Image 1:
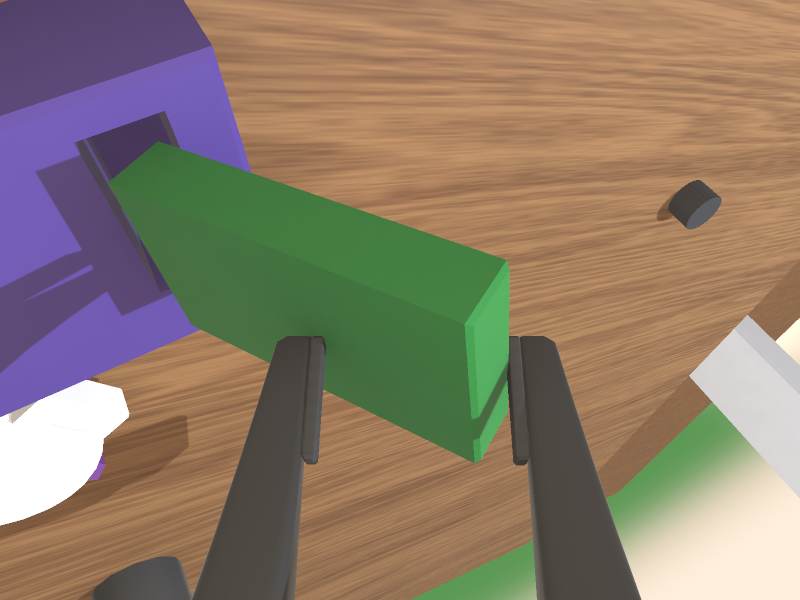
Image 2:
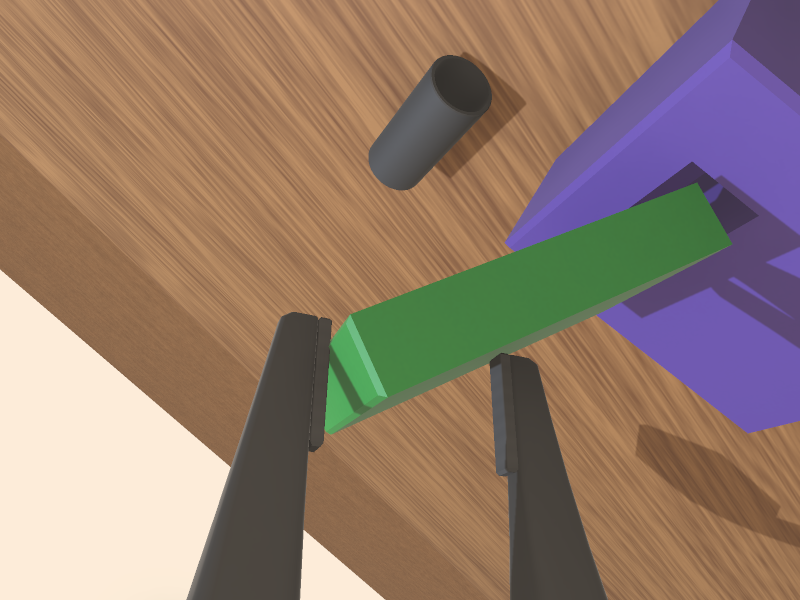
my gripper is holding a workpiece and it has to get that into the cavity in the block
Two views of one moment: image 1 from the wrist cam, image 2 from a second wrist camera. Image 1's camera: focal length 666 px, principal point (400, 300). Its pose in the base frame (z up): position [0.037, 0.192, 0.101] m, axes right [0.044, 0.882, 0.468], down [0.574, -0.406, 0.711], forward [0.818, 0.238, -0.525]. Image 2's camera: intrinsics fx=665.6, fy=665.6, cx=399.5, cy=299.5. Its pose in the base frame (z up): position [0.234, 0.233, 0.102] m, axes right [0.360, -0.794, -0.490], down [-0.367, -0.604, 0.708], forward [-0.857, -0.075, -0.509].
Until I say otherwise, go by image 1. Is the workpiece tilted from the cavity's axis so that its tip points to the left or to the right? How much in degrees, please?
Left, 31 degrees

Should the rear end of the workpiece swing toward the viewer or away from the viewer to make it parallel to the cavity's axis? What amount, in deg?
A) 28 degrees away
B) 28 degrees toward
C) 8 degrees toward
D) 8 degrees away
D

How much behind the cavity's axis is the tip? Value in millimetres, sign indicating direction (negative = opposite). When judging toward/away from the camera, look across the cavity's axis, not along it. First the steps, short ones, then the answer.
Image 1: tip at (173, 240), cavity at (162, 212)
Image 2: tip at (647, 254), cavity at (644, 241)
Let g be the gap along the axis, d the offset away from image 1's camera, and s the offset to the right in image 1
s ≈ -0.2 mm
In image 1 it looks 5.9 mm out along the axis: 0.68 g + 0.73 d = 5.9
In image 2 it looks 2.2 mm out along the axis: 0.71 g - 0.63 d - 0.31 s = 2.2
Solving: g = 5.6 mm, d = 2.9 mm
Answer: 2.9

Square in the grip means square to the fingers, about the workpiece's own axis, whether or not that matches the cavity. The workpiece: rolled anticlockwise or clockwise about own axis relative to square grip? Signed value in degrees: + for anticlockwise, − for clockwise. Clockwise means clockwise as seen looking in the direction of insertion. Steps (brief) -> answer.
Across its tip, its midline runs from (154, 258) to (191, 223)
Square in the fingers, that would run from (152, 254) to (193, 227)
So it's rolled about 11° anticlockwise
Answer: 11

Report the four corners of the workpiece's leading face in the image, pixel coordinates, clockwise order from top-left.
(110, 182), (153, 146), (222, 284), (189, 318)

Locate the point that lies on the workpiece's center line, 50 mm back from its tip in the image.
(378, 327)

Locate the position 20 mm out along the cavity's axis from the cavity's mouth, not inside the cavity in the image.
(192, 280)

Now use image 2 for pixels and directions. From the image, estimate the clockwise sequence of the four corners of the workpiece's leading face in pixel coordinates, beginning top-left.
(584, 264), (699, 187), (729, 240), (606, 306)

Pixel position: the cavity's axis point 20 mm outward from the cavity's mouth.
(614, 308)

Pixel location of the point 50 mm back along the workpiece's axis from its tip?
(444, 339)

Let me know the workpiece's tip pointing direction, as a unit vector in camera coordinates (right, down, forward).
[0.86, -0.33, 0.38]

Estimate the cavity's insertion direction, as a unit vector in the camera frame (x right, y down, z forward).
[0.49, -0.71, 0.51]

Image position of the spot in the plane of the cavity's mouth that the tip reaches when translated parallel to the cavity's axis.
(654, 236)

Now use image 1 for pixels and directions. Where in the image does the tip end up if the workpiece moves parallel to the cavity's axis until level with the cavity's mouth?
(165, 222)
